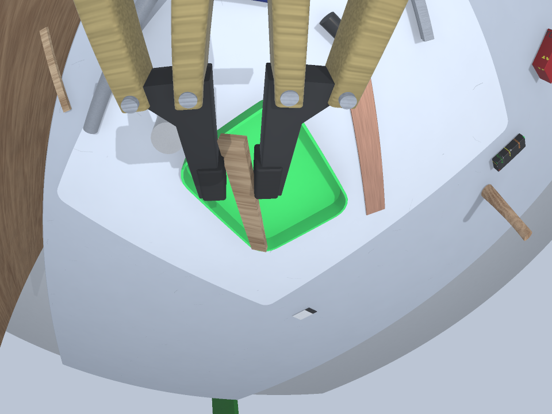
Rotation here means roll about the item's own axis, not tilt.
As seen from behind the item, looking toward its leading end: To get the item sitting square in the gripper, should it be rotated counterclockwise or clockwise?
counterclockwise
